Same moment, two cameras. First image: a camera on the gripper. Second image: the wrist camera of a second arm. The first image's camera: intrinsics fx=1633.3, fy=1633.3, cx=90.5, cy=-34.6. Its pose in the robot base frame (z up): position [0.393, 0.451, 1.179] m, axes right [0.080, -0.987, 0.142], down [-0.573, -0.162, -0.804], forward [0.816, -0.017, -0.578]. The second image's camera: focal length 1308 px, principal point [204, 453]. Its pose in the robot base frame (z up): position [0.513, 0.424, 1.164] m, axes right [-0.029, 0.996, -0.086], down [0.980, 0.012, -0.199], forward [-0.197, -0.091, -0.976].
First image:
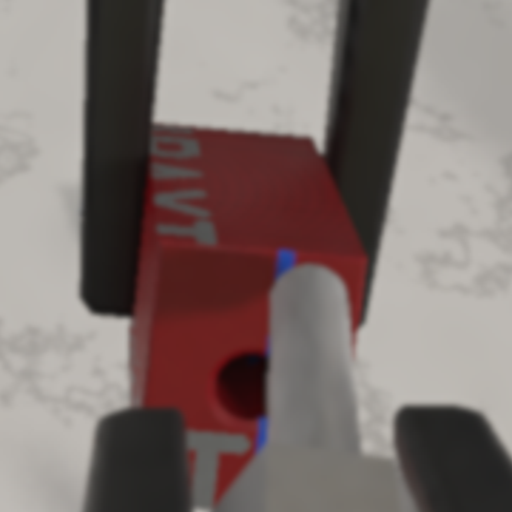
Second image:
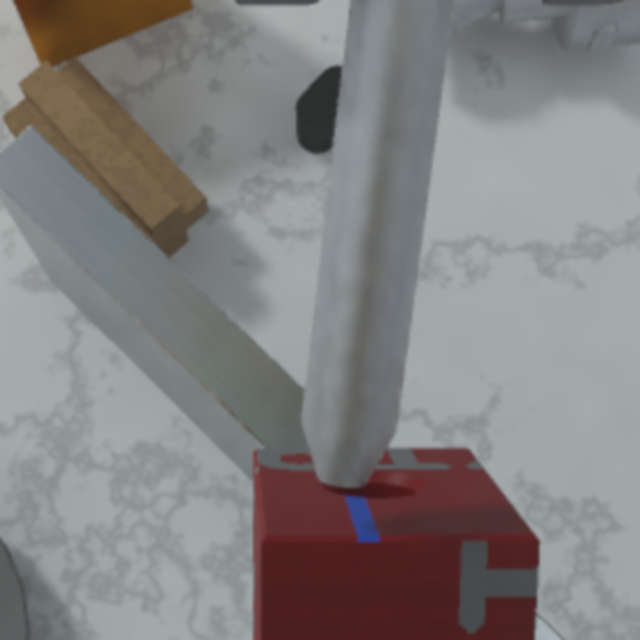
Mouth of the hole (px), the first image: [251, 390]
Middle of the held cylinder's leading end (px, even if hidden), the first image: [308, 284]
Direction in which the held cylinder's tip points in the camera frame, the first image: [0.12, -0.17, 0.98]
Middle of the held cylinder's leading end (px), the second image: [341, 480]
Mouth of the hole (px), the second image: [373, 484]
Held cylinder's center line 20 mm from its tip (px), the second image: [378, 186]
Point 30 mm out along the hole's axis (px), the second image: [382, 87]
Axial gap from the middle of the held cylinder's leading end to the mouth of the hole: 3.5 mm
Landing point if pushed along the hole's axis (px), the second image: [341, 529]
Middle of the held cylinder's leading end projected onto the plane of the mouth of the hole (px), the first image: [304, 270]
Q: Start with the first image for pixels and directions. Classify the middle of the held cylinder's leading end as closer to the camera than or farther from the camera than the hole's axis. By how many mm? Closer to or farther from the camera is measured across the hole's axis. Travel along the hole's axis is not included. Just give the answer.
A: 10.1 mm closer
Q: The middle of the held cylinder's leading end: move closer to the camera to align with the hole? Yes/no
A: No
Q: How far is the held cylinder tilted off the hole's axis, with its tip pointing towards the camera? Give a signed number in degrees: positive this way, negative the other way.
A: -2
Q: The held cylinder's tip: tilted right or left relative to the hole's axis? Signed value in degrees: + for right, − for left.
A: +6
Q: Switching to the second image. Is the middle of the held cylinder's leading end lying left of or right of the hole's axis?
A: Left
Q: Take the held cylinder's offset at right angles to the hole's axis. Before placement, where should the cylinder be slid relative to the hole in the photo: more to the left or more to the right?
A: It should be slid more to the right.
